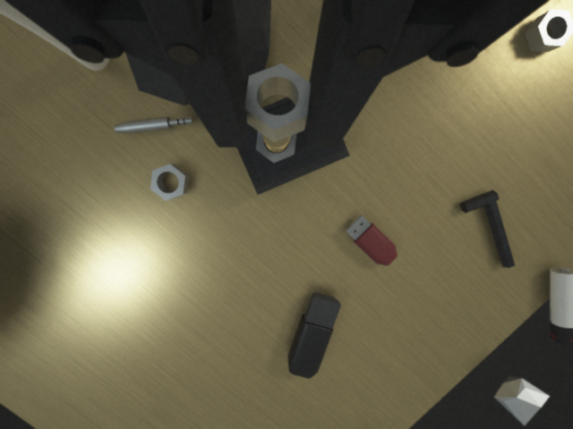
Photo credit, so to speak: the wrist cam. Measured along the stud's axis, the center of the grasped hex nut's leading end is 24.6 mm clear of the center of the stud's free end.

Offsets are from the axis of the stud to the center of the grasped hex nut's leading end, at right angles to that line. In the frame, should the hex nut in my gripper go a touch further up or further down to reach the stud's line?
down
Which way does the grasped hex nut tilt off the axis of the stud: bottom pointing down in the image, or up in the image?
down
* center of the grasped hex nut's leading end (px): (277, 111)
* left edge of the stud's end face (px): (263, 134)
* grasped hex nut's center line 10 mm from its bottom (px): (277, 96)
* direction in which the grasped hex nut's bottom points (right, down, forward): [-0.03, 0.15, 0.99]
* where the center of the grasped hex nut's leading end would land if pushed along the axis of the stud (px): (277, 123)
